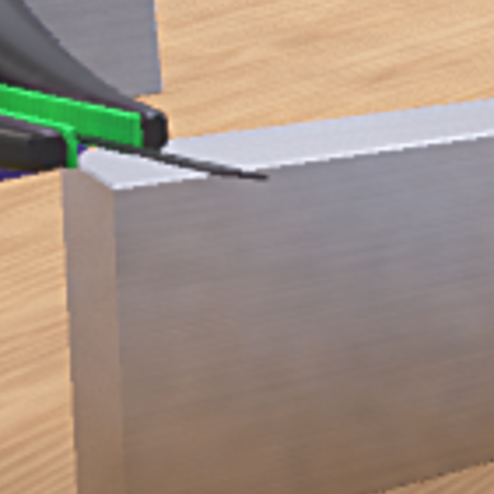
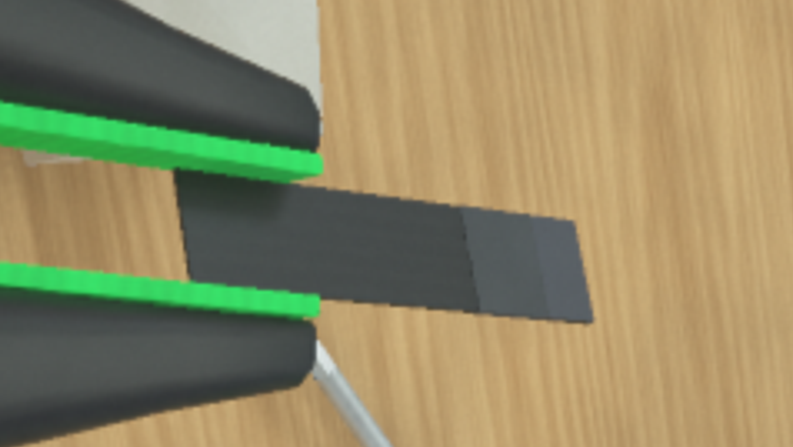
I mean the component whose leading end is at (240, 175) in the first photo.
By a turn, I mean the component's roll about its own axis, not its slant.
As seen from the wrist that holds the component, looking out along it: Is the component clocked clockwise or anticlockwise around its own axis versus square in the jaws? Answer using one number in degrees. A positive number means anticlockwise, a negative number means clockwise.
15.4
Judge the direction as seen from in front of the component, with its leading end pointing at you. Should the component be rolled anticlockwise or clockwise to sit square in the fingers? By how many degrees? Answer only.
Anticlockwise, 15.4°
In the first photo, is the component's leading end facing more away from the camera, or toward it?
Toward
